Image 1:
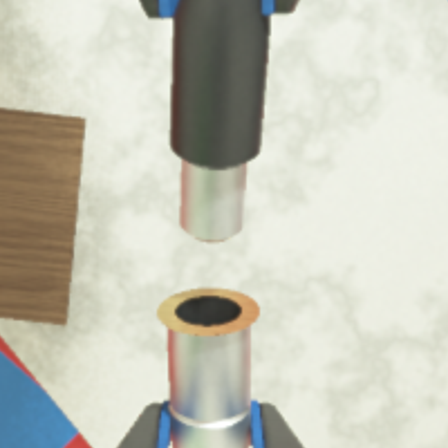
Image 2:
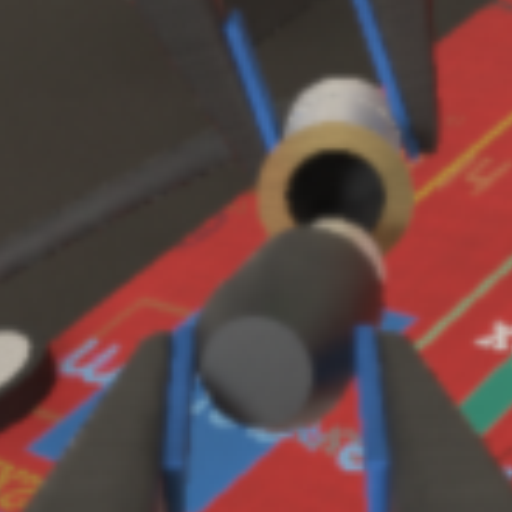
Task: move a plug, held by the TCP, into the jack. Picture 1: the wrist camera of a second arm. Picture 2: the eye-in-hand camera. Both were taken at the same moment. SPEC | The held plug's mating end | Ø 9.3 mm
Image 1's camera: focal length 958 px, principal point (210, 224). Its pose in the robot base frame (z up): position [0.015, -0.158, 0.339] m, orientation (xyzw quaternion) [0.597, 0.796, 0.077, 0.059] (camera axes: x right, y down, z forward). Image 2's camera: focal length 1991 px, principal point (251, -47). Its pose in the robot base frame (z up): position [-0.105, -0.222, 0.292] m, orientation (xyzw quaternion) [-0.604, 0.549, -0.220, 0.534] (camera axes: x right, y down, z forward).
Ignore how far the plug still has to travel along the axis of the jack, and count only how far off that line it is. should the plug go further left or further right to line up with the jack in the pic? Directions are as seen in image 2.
further left
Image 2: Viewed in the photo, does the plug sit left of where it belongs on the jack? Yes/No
No
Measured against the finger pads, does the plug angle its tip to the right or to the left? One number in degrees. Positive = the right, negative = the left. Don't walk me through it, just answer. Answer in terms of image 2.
+10
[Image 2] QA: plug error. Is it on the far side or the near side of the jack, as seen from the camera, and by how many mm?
Far side, 3.2 mm
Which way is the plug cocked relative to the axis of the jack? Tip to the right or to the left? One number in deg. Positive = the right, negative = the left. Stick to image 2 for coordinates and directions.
+7
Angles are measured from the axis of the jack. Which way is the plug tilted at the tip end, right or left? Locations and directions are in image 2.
Right
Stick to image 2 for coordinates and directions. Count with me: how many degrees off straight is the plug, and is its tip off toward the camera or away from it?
7 degrees, away from the camera.
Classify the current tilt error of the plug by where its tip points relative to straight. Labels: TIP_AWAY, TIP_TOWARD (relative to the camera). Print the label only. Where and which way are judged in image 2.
TIP_AWAY
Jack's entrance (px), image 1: (208, 310)
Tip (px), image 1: (210, 230)
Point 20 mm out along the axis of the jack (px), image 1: (206, 183)
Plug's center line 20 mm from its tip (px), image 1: (217, 105)
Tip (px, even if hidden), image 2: (335, 268)
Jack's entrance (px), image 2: (335, 196)
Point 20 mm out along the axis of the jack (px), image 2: (325, 265)
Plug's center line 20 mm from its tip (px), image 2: (299, 315)
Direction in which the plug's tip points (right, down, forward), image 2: [0.19, -0.04, 0.98]
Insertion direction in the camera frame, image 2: [0.08, -0.18, 0.98]
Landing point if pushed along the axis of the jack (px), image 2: (340, 229)
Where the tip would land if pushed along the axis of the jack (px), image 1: (212, 300)
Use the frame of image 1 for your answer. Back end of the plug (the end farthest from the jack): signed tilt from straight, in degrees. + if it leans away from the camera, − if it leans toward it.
-10°
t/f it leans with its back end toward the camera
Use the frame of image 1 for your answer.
true
